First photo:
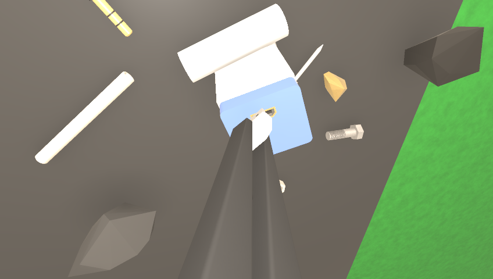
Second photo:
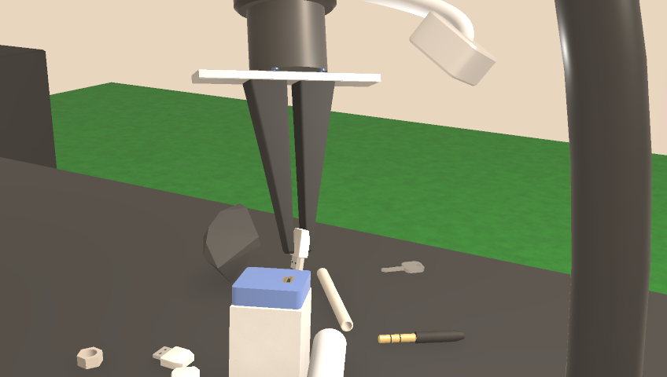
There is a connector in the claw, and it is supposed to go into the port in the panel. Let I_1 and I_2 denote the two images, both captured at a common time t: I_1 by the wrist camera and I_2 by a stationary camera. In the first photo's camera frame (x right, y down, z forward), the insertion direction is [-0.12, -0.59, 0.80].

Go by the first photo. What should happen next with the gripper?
Swing the connector's rear end 10 deg right and 5 deg away from the camera, pivoting on its tip. Twist it 29 deg clockwise, as seen from its rear end. Move the connector 4.7 mm right and 4.4 mm away from the camera. Then guide it straight in.
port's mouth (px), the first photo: x=263, y=115
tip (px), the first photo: x=256, y=117
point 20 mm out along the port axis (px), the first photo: x=269, y=133
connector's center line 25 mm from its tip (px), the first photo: x=254, y=140
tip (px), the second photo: x=295, y=269
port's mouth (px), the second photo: x=288, y=279
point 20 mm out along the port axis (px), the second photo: x=288, y=251
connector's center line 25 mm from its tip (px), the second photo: x=301, y=233
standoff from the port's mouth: 6.5 mm
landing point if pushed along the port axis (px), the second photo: x=295, y=278
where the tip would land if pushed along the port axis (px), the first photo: x=255, y=111

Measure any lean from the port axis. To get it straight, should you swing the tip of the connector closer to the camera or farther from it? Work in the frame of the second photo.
farther
